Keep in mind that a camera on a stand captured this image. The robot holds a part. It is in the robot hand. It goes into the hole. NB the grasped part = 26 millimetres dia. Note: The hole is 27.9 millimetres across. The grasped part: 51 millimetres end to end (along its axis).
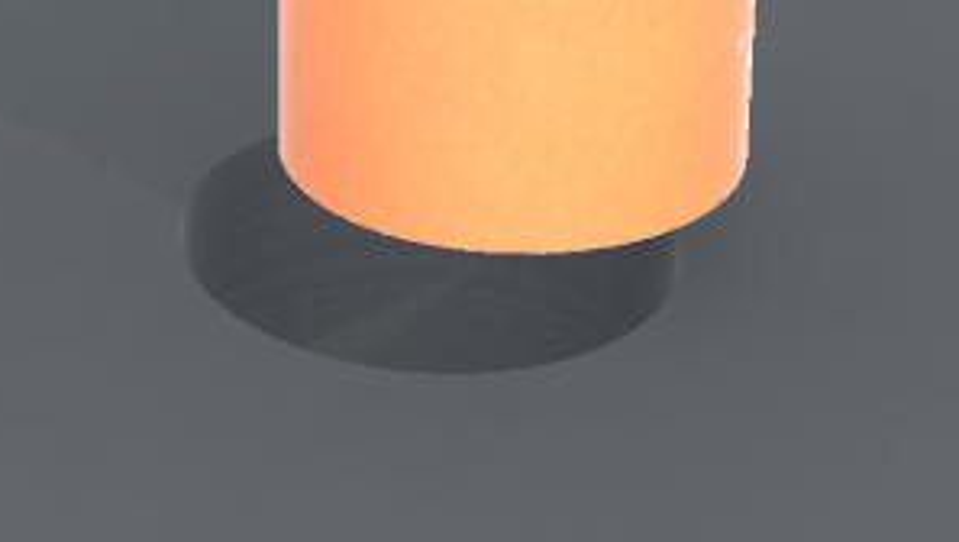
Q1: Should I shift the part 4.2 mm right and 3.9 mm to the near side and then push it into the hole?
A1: Not yet. That move goes the wrong way. Tilt the part's top 2° right and 4° to the near side, pivoting on its leading end. Shift the part 4.2 mm left and 3.9 mm to the near side. Then slide it straight in.
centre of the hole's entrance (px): (431, 239)
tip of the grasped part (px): (512, 154)
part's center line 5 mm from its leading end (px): (515, 72)
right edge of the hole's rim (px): (681, 257)
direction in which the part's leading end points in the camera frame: [-0.04, 0.84, 0.53]
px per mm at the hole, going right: 18.1
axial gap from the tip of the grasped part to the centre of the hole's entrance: 3.5 mm
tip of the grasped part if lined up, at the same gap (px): (434, 184)
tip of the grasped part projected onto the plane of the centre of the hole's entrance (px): (508, 209)
